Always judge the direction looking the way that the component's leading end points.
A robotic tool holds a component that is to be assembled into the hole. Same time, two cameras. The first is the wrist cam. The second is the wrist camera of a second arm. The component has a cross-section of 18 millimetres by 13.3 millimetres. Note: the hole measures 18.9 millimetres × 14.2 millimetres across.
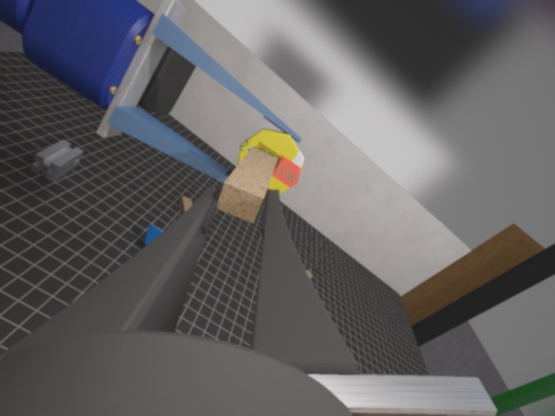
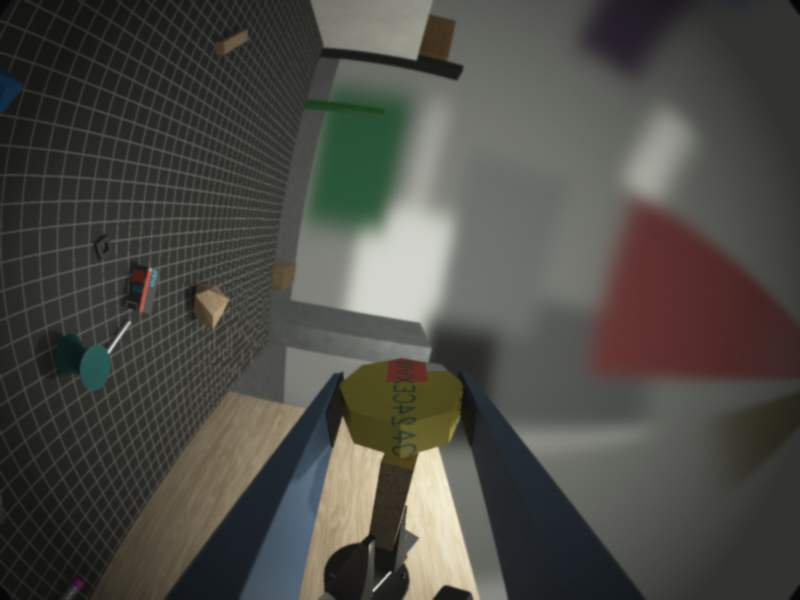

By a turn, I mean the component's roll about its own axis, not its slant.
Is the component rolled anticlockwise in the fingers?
no
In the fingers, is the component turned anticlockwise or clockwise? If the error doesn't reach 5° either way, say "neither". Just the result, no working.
clockwise
